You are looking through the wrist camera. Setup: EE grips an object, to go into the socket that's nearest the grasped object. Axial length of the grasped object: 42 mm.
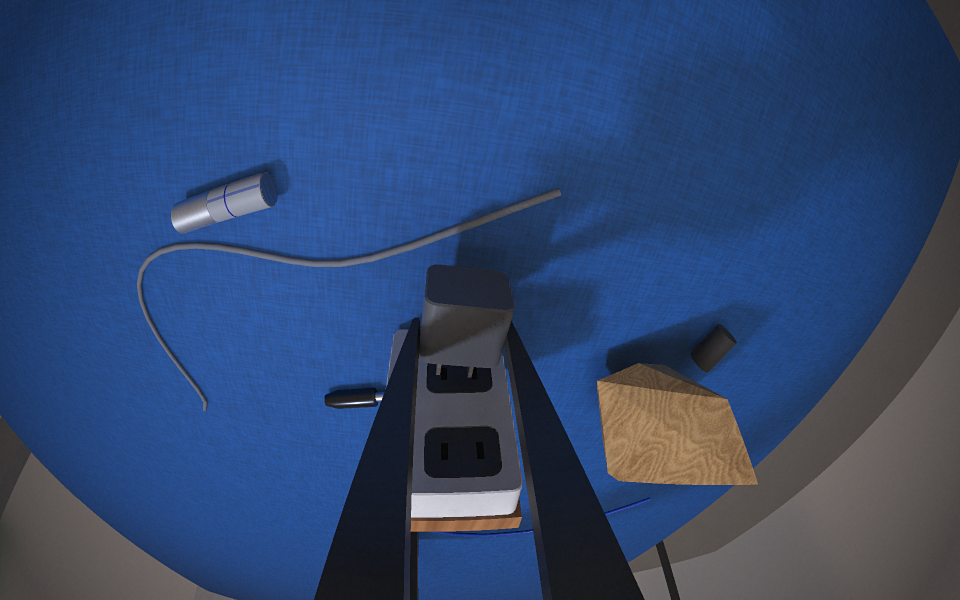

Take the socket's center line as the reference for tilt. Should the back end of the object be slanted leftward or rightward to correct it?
It should be slanted leftward.

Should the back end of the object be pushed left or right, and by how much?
Left, 8°

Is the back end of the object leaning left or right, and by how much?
Right, 8°

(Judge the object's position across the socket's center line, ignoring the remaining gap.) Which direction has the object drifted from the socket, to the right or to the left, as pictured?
It has drifted to the left.

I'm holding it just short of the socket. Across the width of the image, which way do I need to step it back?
To the right.

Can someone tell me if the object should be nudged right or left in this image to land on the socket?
It should be nudged right.

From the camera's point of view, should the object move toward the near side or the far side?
Toward the far side.

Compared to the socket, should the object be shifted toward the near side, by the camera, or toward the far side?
Toward the far side, 3.2 mm.

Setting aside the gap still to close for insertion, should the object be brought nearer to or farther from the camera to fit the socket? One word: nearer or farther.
farther
